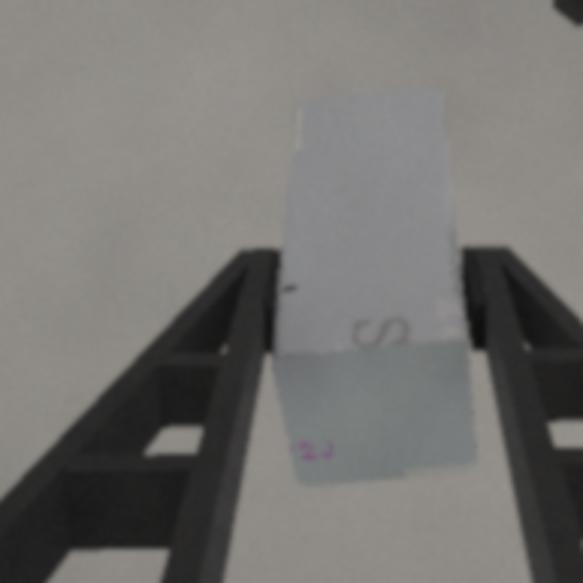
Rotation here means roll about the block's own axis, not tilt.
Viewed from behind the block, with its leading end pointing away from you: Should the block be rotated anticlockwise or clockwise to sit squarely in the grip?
Clockwise

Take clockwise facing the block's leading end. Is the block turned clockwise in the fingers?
Yes

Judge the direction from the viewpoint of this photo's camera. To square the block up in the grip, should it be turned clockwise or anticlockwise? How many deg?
Clockwise, 6°

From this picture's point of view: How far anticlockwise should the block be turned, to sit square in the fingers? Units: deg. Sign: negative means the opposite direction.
-6
